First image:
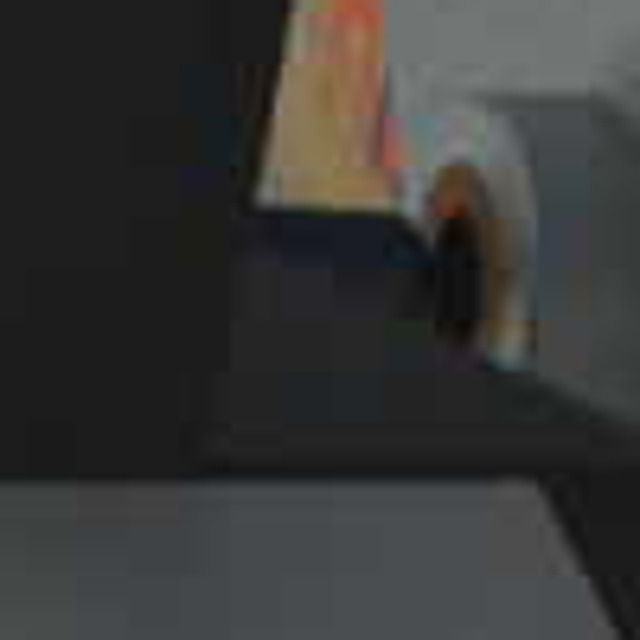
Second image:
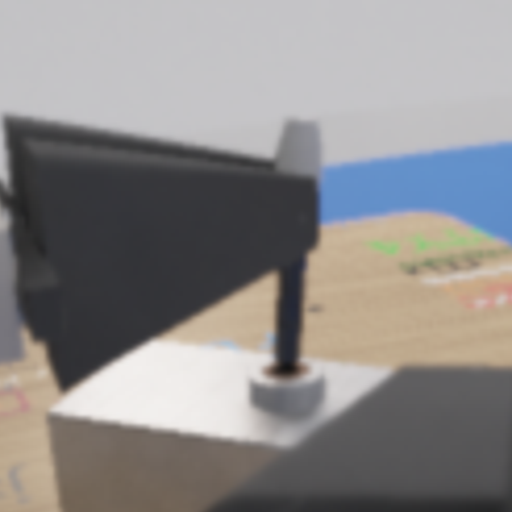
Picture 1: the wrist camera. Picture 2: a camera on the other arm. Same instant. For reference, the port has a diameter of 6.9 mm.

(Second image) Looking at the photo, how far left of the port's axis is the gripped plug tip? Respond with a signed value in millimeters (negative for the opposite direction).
0

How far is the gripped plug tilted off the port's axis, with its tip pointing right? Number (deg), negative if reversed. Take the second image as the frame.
-6

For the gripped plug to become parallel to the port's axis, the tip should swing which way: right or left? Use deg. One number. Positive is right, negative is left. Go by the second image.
6

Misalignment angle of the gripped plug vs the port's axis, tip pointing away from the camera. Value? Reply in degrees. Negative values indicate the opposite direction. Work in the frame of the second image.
-3

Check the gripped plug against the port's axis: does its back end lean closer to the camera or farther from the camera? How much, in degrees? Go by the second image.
Farther, 3°
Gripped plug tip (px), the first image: [416, 282]
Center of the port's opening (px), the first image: [455, 286]
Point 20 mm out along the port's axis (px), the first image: [30, 281]
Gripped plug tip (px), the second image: [286, 362]
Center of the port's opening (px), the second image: [285, 370]
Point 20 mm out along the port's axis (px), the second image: [282, 284]
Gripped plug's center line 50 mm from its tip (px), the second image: [300, 136]
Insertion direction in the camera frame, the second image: [0.02, 0.88, 0.47]
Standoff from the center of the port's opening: 2 mm
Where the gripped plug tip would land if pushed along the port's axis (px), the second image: [286, 370]
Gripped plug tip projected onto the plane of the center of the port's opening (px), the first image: [454, 283]

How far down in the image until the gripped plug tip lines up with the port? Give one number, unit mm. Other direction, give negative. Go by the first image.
0

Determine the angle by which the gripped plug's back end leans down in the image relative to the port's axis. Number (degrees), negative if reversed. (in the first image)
-2
